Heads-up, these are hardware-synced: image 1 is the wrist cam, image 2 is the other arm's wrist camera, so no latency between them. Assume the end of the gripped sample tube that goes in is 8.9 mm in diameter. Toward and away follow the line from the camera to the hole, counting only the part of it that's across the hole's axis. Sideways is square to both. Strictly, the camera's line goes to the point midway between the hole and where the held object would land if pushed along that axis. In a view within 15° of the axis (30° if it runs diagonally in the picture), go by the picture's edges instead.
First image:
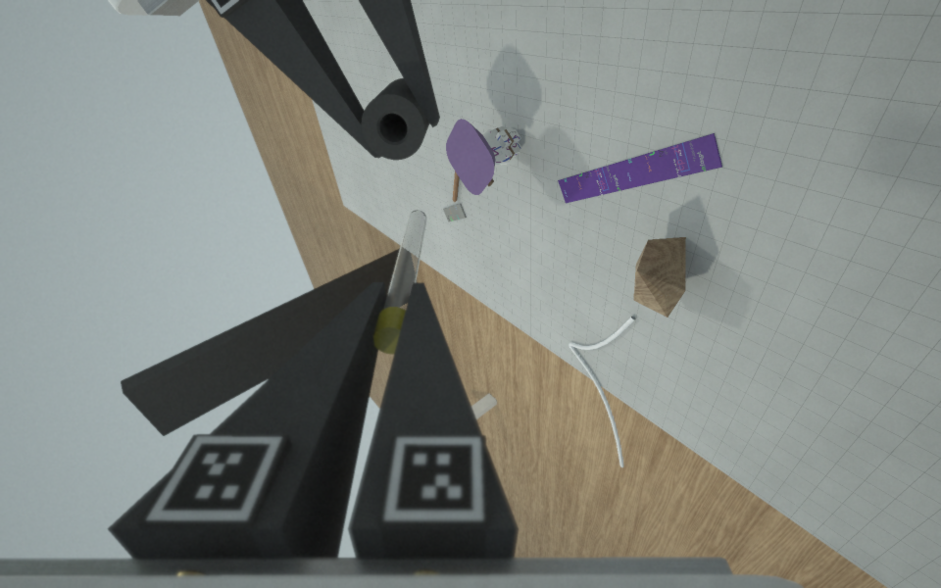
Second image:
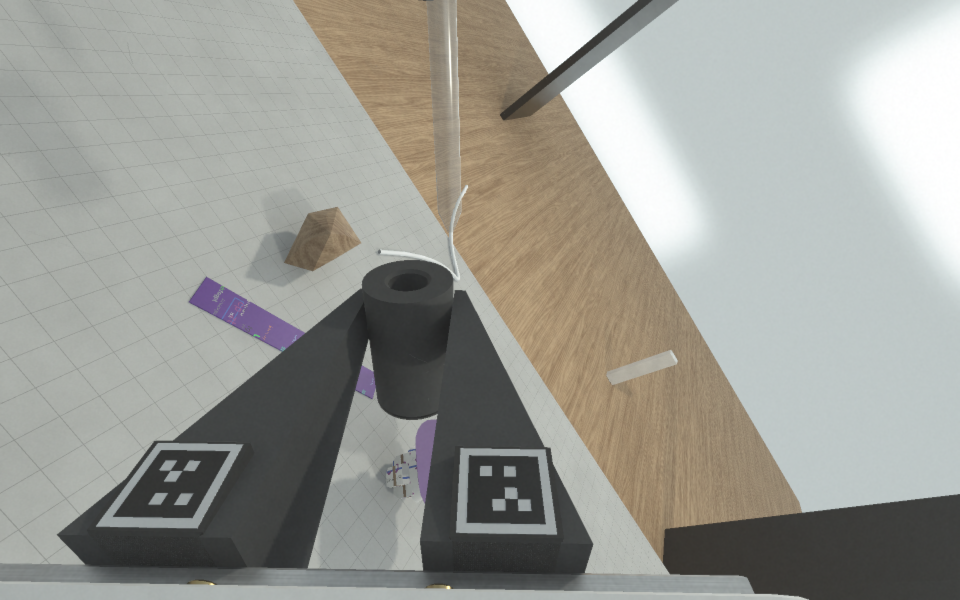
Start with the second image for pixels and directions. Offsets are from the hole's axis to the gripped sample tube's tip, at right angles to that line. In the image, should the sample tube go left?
Yes
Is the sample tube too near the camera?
No
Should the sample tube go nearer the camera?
Yes
